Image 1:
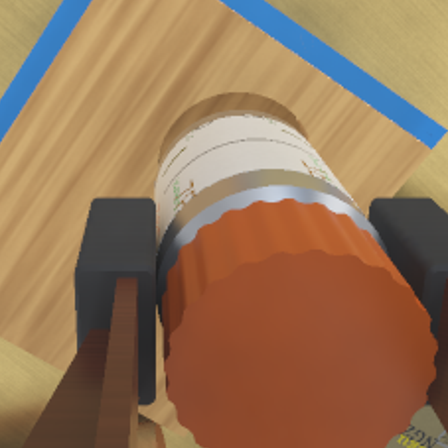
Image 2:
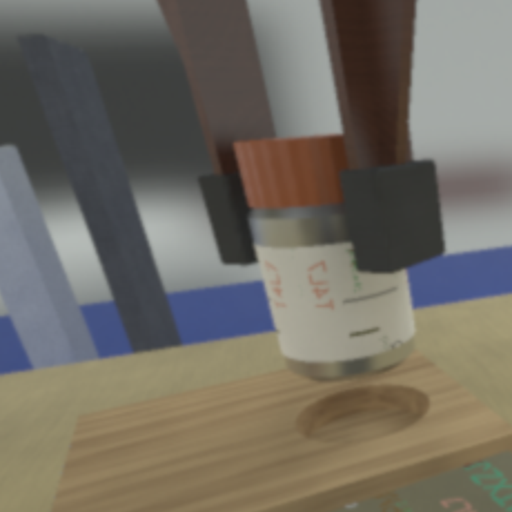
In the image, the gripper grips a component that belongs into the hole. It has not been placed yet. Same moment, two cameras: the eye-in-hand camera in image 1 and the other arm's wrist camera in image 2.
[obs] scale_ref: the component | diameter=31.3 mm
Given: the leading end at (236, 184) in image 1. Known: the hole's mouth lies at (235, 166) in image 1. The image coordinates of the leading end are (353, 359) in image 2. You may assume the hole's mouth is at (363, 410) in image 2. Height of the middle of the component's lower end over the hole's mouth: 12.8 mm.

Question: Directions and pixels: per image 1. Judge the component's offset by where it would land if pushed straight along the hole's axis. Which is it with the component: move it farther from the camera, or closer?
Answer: Move it farther from the camera, 2.1 mm.
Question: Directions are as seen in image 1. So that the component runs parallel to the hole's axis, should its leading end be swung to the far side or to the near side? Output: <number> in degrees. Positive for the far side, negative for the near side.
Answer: 0
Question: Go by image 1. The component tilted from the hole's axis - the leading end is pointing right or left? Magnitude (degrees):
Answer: 0°
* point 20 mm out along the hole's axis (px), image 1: (250, 209)
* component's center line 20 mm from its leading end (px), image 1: (254, 236)
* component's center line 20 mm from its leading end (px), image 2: (337, 277)
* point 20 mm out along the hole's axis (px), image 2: (348, 334)
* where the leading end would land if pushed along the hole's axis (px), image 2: (363, 407)
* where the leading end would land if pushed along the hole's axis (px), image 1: (228, 159)
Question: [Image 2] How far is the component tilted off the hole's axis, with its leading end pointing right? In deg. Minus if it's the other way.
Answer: 0
